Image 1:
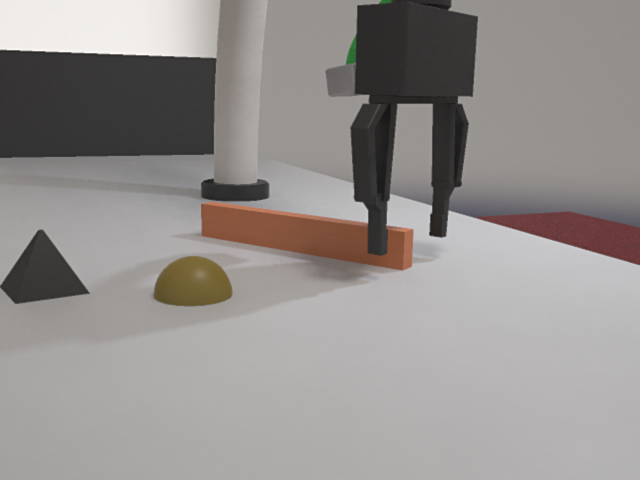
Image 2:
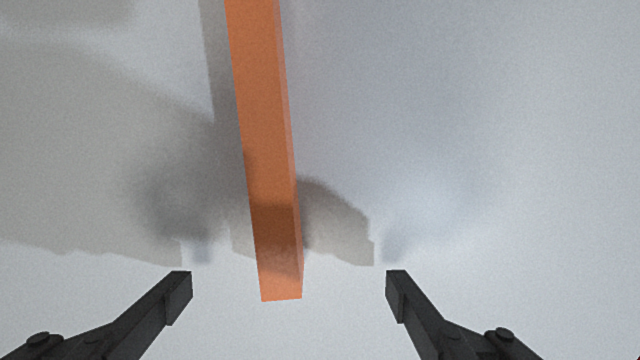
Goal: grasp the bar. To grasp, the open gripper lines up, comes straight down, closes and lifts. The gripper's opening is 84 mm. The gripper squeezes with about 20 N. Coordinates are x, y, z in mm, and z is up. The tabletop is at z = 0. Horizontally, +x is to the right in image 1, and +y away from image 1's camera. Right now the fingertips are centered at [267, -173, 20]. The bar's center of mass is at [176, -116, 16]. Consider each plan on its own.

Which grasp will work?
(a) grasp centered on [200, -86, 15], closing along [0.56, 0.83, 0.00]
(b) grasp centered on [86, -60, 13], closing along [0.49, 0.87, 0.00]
(b)

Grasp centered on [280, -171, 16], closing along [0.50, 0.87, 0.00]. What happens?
The fingers miss it, and close on air.

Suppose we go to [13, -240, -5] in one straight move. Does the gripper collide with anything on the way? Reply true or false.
true

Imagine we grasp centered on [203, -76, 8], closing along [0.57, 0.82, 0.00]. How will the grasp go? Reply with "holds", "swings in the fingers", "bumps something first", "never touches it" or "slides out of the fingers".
bumps something first

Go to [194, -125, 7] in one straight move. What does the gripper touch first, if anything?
Nothing

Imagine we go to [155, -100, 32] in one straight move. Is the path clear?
Yes

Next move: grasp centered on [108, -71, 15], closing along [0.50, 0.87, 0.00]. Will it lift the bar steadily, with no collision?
Yes.

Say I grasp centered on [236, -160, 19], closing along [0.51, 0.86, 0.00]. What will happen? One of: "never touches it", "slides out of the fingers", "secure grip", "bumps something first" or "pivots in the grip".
secure grip

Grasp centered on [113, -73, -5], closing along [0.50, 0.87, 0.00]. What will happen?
A finger hits the table on the way in.

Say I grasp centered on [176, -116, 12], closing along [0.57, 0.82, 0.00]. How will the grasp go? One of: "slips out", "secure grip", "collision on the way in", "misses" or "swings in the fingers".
secure grip

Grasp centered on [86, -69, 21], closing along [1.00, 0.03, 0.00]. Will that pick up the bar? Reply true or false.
false

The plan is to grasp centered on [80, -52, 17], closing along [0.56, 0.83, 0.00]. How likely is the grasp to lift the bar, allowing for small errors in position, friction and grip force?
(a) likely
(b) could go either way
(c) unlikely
b

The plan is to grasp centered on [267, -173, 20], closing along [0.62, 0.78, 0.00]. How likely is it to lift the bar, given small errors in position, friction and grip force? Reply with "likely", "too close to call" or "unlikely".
likely

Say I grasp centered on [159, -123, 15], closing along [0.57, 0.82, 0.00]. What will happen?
It's held firmly, and lifts cleanly.
